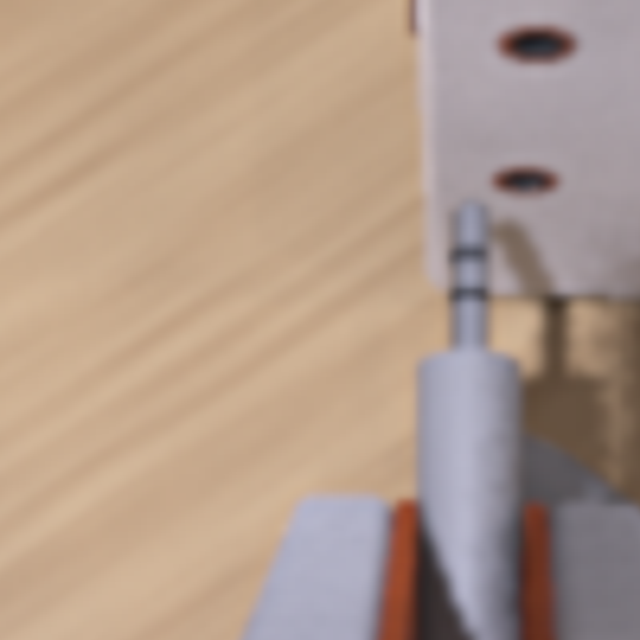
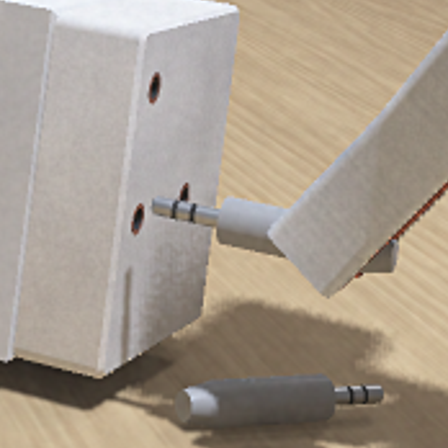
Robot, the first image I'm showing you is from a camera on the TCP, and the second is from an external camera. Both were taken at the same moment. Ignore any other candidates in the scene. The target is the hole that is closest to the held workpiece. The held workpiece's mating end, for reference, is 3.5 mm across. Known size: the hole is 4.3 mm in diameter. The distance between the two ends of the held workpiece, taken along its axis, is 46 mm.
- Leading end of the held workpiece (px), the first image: (470, 207)
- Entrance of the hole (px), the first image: (525, 180)
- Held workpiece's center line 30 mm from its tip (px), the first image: (468, 553)
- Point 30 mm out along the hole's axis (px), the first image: (518, 516)
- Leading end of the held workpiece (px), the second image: (153, 204)
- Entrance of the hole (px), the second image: (137, 219)
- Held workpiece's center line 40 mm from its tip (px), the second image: (361, 249)
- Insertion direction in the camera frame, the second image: [-0.91, -0.12, 0.40]
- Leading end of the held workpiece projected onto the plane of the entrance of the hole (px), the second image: (131, 199)
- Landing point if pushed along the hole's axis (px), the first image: (471, 158)

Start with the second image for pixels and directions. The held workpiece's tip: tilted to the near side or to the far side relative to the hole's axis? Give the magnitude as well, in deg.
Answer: Near side, 1.1°

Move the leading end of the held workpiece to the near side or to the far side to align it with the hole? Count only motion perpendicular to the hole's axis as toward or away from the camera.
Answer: Far side

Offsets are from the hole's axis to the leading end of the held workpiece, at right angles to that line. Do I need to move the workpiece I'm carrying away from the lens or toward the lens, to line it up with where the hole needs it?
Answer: I need to move it away from the lens.

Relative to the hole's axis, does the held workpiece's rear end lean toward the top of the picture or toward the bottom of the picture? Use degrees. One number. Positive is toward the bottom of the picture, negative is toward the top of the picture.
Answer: -0.4

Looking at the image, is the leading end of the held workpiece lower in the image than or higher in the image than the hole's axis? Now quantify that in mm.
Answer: Higher, 3 mm

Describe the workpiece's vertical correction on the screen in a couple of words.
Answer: Move it down
